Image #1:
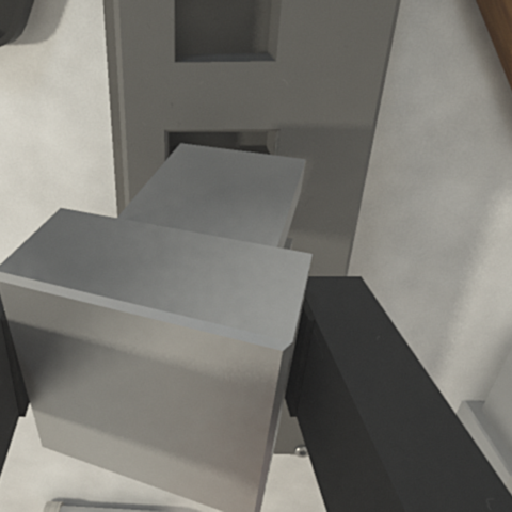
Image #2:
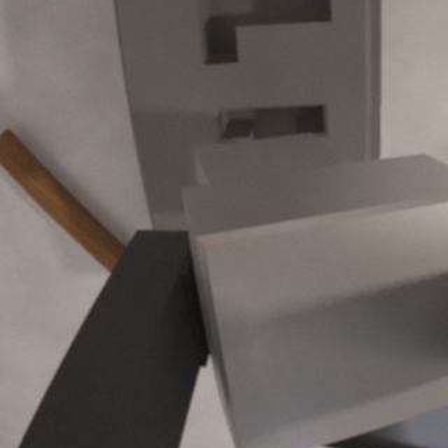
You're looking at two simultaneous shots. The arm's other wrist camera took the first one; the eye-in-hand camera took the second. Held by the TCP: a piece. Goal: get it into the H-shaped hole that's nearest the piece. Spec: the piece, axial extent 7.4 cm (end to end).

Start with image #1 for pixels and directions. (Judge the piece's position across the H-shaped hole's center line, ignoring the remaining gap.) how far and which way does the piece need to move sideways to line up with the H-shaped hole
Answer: 4 mm left

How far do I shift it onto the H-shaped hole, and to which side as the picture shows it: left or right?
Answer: 4 mm to the left

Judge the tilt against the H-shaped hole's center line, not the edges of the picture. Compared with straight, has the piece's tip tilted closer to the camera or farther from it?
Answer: Closer to the camera.

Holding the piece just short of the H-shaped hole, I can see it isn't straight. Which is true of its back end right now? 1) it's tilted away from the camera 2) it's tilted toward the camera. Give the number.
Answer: 1

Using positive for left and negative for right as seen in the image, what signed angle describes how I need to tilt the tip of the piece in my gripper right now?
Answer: 19°

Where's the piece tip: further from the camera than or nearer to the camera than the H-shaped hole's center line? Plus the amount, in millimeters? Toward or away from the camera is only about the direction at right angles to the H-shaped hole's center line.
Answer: nearer, 1 mm

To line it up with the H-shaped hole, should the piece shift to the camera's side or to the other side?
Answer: the other side

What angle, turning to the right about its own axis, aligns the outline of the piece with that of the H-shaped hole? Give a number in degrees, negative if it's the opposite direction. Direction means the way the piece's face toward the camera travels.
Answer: -1
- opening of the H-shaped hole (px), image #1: [219, 183]
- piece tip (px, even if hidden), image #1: [237, 204]
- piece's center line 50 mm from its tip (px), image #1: [179, 318]
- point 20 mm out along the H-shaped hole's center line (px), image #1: [223, 208]
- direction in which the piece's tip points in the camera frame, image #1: [0.36, -0.55, 0.75]
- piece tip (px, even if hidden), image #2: [257, 195]
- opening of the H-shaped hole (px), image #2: [273, 157]
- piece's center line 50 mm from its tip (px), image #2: [313, 275]
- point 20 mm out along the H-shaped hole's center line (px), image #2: [270, 184]
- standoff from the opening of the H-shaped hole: 22 mm
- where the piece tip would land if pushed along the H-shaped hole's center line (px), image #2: [263, 164]
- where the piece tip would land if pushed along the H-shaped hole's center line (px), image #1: [231, 177]

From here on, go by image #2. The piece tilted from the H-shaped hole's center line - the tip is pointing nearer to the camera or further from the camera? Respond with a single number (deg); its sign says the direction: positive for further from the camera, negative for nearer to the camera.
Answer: 10

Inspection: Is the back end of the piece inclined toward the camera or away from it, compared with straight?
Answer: The back end is inclined 10° toward the camera.
